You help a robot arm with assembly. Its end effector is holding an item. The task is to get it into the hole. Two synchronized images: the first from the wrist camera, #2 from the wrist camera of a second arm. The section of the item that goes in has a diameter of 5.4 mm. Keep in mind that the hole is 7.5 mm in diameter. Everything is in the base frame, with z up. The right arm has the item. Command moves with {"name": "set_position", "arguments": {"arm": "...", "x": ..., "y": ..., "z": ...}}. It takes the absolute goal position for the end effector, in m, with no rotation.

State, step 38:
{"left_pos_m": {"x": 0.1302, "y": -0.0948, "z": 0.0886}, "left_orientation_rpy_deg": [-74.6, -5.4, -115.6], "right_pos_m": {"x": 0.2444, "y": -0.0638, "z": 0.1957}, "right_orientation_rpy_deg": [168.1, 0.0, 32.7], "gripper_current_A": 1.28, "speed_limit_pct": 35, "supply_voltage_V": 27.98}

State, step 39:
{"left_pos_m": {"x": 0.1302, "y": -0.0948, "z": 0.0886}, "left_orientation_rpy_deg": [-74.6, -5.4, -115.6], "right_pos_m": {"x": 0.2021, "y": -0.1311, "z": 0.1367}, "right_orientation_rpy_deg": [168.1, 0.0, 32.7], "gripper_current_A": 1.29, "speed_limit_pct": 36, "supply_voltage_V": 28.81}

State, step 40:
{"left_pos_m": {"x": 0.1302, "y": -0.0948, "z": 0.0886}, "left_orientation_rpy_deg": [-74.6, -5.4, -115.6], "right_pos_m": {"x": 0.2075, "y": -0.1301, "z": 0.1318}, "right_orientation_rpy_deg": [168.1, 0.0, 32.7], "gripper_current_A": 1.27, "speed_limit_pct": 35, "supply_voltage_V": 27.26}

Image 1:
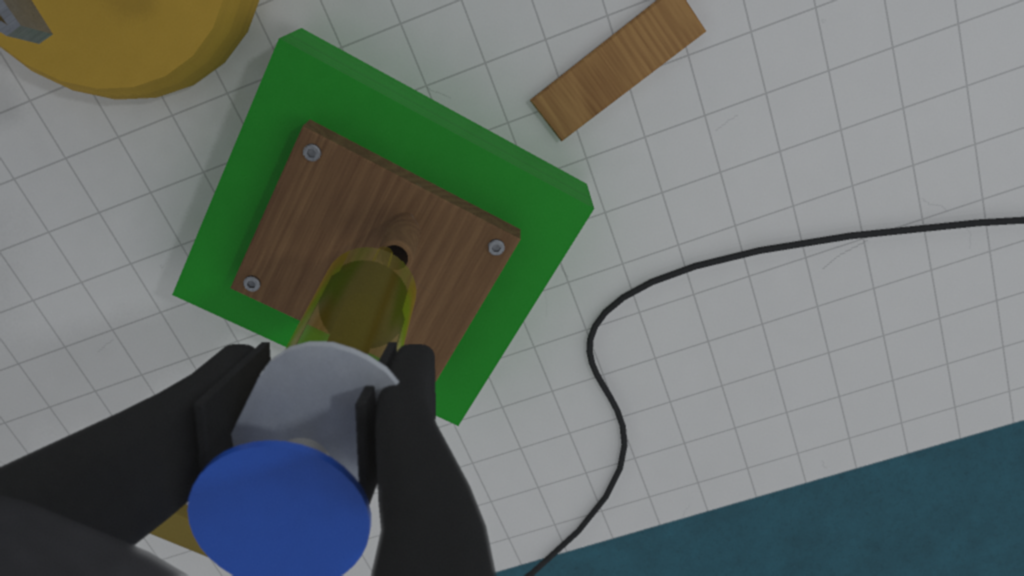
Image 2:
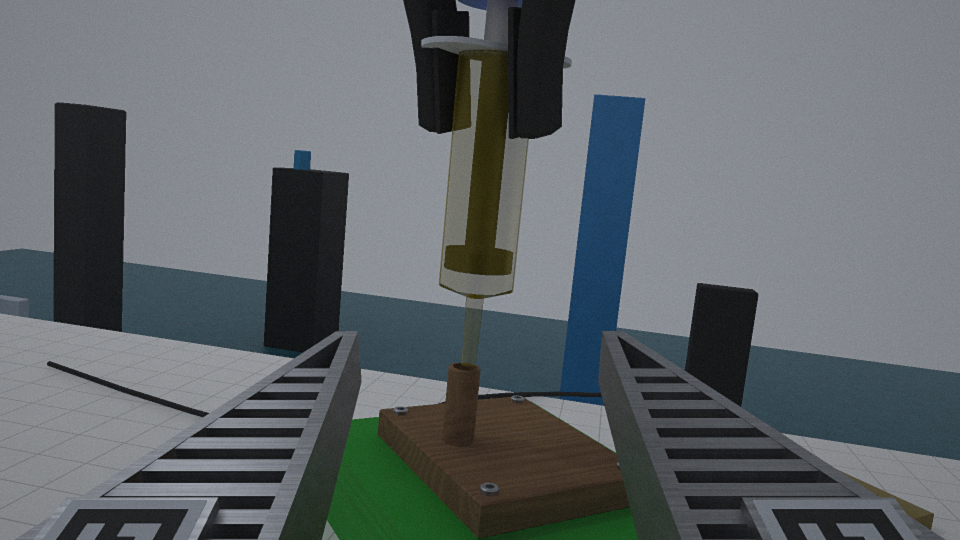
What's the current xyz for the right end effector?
{"x": 0.2075, "y": -0.1301, "z": 0.1318}

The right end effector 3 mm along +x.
{"name": "set_position", "arguments": {"arm": "right", "x": 0.2105, "y": -0.1301, "z": 0.1318}}
